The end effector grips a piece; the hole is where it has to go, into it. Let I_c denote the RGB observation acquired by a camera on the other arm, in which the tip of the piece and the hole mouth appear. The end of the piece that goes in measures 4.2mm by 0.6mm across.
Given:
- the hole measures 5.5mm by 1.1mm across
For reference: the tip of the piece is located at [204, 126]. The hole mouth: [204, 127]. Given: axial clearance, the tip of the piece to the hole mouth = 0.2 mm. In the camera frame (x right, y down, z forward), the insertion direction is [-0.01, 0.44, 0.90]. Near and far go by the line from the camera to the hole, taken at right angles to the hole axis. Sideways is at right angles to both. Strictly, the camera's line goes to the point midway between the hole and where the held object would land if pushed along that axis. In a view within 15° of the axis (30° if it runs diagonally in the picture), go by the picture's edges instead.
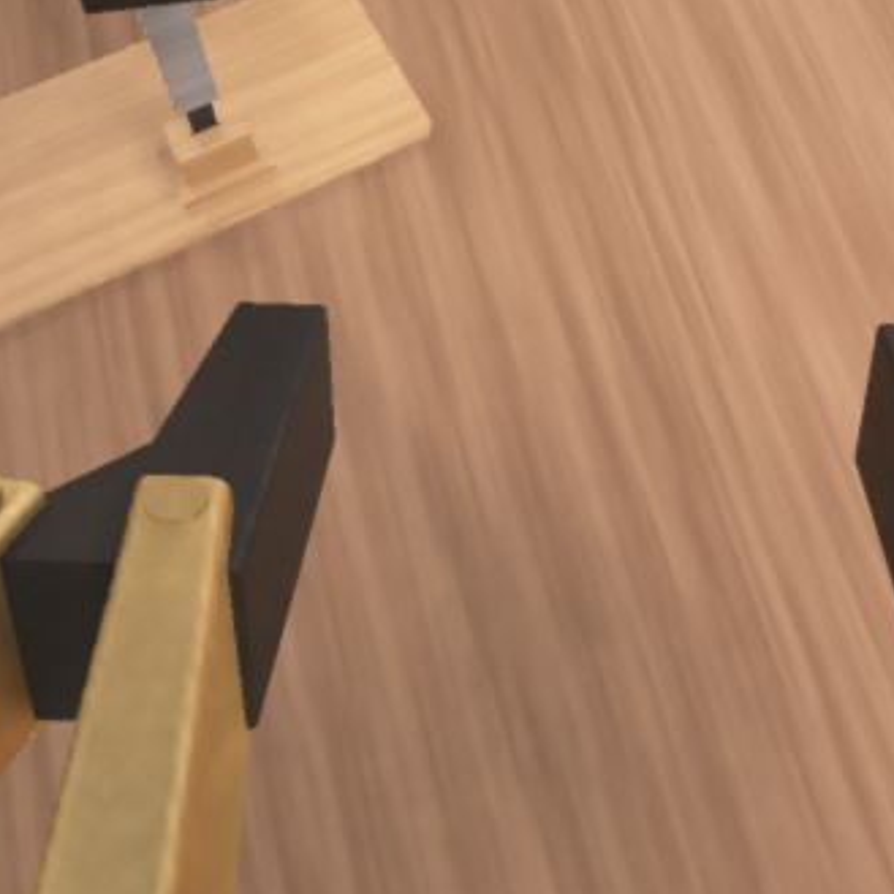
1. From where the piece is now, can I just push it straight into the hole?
Yes. It's lined up and straight, so push it straight in.

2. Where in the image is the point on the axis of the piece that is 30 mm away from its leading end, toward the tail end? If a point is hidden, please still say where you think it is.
[165, 13]

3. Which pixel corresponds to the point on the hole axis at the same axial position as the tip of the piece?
[204, 127]

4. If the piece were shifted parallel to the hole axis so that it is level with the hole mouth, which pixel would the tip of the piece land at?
[205, 127]
